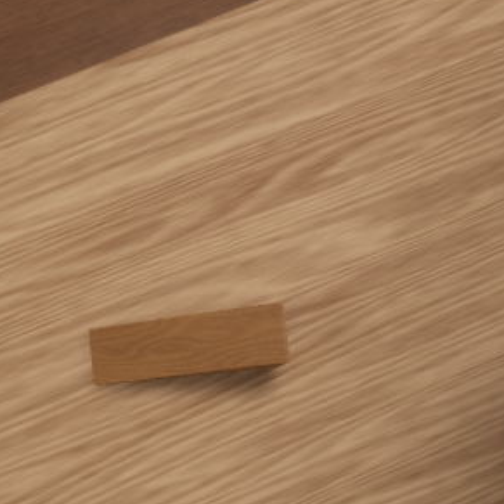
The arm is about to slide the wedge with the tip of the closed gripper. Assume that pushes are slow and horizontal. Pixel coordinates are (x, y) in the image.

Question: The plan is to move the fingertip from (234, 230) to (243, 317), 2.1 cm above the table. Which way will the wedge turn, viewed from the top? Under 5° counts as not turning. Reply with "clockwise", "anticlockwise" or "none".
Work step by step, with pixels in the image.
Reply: In the image, it goes mostly down.
The center of mass is at (210, 343).
The push's line passes right of the center of mass.
Pushing down, right of the center of mass, turns it clockwise.
Answer: clockwise
